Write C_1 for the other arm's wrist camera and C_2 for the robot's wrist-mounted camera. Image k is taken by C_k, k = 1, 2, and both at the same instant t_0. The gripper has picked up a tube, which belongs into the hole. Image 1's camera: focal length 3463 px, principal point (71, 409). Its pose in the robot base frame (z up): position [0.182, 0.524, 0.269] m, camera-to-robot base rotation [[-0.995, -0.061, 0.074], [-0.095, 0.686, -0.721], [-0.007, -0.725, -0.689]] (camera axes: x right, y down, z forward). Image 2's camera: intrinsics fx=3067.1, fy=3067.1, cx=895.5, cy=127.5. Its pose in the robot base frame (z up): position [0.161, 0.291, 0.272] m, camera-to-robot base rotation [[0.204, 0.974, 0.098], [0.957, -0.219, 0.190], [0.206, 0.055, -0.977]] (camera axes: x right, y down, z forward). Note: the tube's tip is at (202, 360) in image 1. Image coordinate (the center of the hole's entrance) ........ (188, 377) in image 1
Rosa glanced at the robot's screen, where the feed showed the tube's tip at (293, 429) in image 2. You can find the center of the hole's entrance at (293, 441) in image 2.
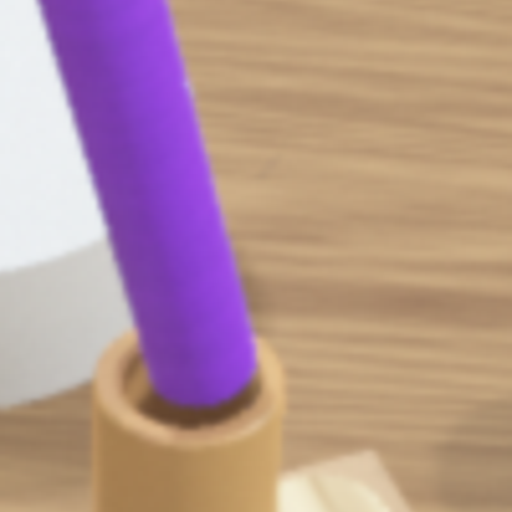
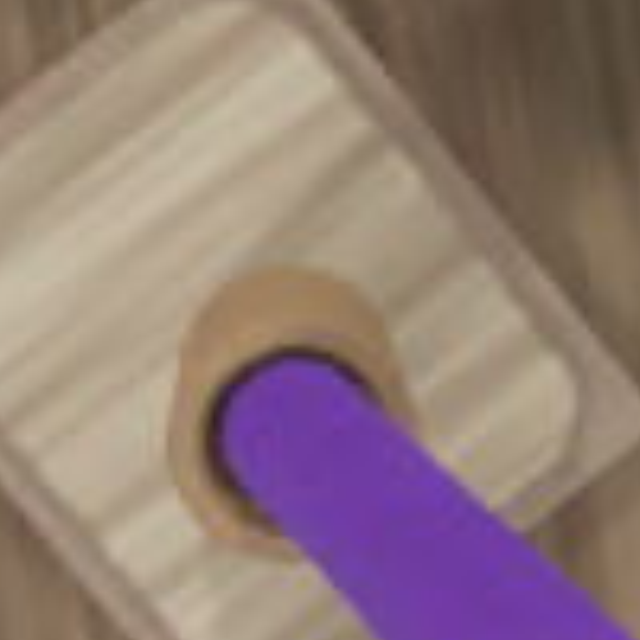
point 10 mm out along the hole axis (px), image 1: (190, 298)
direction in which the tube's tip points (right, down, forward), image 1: [0.19, 0.57, 0.80]
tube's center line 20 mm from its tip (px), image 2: (371, 508)
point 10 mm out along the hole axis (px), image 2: (295, 463)
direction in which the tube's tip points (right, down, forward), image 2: [-0.43, -0.17, 0.89]
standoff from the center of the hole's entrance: 2.5 mm
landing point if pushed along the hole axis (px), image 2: (293, 424)
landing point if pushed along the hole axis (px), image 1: (201, 380)
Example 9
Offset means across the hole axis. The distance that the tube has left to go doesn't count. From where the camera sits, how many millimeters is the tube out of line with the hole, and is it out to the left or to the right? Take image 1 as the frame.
1.2 mm, to the right
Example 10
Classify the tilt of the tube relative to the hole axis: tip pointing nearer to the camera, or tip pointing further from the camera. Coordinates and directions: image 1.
further
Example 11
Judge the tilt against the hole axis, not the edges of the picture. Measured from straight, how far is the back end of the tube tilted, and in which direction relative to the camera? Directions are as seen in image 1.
11°, toward the camera
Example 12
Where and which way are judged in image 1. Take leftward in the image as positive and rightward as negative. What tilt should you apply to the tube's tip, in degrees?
10°
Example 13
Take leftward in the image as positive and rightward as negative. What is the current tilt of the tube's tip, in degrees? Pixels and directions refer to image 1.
-10°
